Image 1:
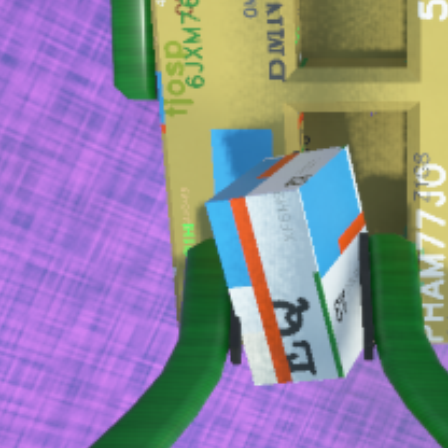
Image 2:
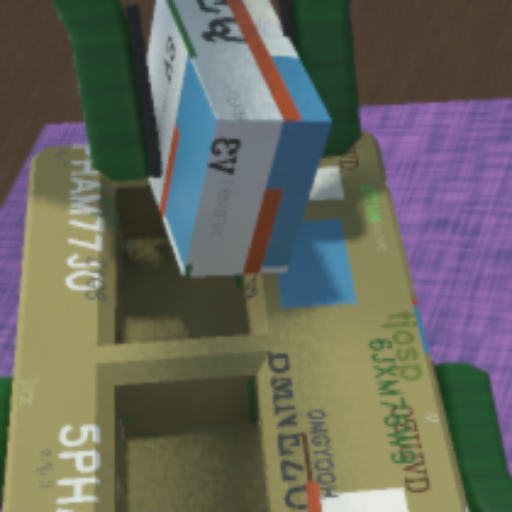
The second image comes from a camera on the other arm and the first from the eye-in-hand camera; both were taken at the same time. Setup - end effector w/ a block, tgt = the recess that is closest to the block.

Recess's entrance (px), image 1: x=353, y=209
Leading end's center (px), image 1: x=325, y=235
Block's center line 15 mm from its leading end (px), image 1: x=295, y=269
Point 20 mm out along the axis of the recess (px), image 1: x=348, y=252
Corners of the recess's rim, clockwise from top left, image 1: x=296, y=114, x=407, y=113, x=407, y=298, x=303, y=298
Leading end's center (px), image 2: x=207, y=204
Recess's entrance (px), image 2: x=178, y=245
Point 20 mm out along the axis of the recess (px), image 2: x=165, y=120
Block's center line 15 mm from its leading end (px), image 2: x=228, y=110
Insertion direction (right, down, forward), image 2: [-0.01, 0.65, 0.76]
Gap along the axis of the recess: 4.4 mm
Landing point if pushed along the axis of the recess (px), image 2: x=209, y=229
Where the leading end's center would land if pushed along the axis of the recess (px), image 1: x=327, y=226
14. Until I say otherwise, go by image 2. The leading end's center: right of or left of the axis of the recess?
Right
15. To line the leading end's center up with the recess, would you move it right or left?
Left
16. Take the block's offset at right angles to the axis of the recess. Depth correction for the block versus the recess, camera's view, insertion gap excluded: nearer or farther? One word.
nearer
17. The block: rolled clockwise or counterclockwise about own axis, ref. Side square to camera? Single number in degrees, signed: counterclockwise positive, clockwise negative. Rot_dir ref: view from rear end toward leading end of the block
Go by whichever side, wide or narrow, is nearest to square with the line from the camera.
+23
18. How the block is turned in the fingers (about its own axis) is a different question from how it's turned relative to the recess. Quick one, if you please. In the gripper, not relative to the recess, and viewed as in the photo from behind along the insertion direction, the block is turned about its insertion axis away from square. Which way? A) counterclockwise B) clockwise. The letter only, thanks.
A
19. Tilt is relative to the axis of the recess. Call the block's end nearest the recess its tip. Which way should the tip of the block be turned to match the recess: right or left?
Right
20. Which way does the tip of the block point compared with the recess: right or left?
Left
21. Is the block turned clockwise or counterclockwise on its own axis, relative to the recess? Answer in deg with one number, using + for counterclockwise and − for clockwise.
+12
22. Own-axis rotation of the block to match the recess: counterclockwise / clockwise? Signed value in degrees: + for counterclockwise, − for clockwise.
-12
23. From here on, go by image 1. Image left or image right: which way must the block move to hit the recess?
Image right
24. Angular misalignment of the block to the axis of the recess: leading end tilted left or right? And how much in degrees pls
Right, 13°
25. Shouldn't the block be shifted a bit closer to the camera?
Yes
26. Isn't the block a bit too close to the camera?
No
